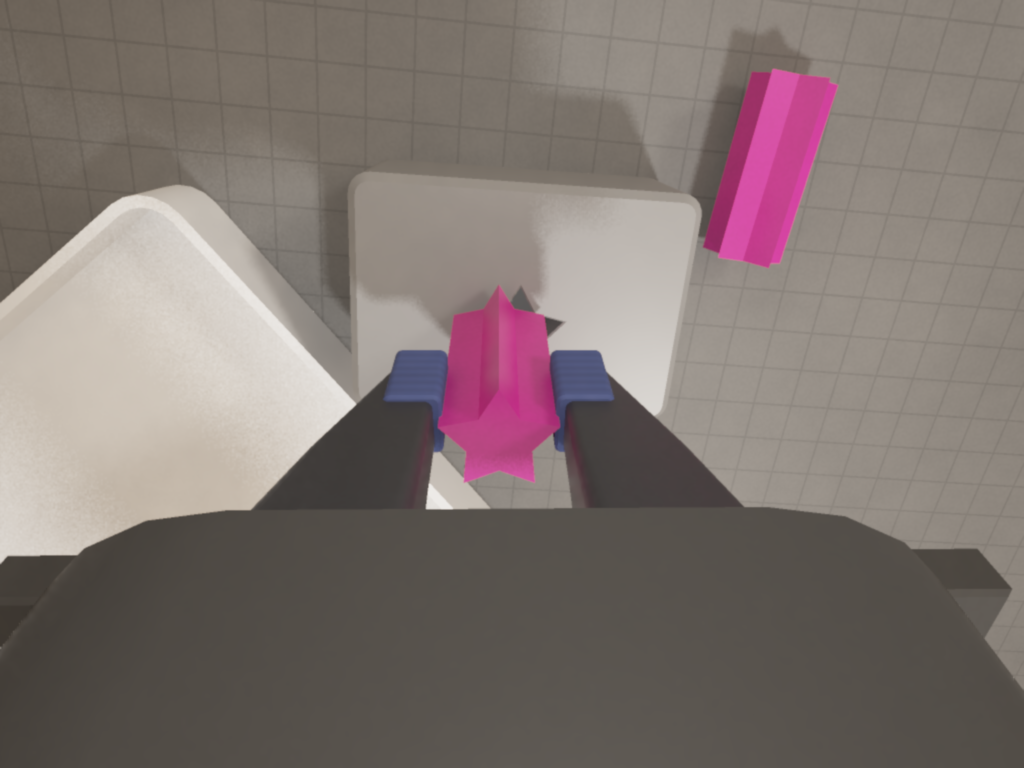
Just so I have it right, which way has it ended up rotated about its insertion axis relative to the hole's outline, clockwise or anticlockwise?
Anticlockwise
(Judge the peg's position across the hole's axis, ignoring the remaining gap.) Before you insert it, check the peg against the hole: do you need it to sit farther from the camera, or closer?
Farther
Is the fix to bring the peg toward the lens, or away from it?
Away from the lens, 2.2 mm.
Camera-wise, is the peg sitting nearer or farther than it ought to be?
nearer
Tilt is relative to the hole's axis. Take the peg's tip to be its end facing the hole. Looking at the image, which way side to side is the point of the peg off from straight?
Right
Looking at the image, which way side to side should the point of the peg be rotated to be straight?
Left
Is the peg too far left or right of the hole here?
left
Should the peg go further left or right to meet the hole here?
right
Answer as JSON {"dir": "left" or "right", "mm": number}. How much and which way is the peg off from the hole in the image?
{"dir": "left", "mm": 3.7}
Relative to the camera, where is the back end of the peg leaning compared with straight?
Away from the camera
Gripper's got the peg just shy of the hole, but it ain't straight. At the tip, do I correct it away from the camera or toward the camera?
Away
